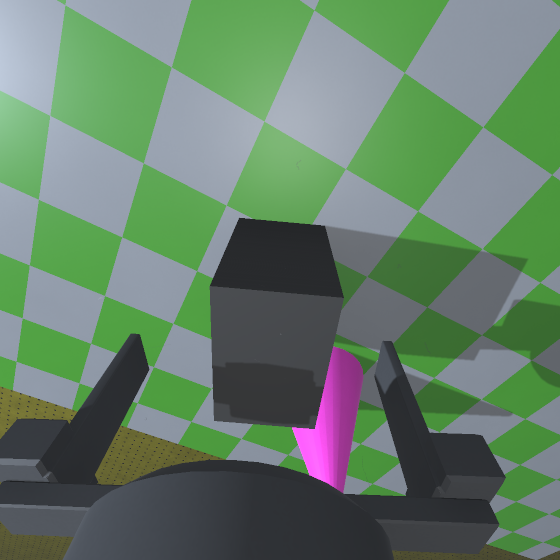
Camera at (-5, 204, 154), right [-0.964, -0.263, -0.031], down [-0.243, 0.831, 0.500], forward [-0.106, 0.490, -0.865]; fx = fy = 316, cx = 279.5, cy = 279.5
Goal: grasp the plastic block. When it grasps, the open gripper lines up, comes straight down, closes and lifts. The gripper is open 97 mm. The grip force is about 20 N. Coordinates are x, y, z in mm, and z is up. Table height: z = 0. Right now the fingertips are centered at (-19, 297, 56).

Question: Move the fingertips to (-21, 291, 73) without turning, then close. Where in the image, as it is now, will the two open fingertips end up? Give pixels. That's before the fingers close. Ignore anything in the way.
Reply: (135, 372) and (401, 380)

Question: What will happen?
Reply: The fingers miss it, and close on air.

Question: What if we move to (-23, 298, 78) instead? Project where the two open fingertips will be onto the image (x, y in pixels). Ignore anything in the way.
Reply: (132, 397) and (401, 406)

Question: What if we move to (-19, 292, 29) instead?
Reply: (168, 306) and (368, 311)

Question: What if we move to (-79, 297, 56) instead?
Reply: (283, 381) and (506, 388)

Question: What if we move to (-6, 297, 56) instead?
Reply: (114, 344) and (348, 351)

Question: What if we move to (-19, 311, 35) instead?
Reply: (160, 343) and (355, 348)

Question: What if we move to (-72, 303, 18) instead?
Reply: (269, 332) and (447, 337)

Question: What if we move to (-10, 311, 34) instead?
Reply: (144, 336) and (338, 342)

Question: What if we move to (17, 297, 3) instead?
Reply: (119, 270) and (294, 275)
